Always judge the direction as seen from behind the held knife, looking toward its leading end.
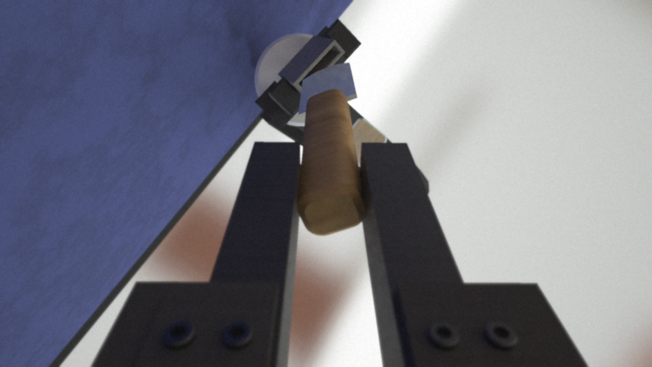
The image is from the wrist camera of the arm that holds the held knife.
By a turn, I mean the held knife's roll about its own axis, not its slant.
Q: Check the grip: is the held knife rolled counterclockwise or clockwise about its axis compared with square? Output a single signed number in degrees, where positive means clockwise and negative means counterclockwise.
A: -22
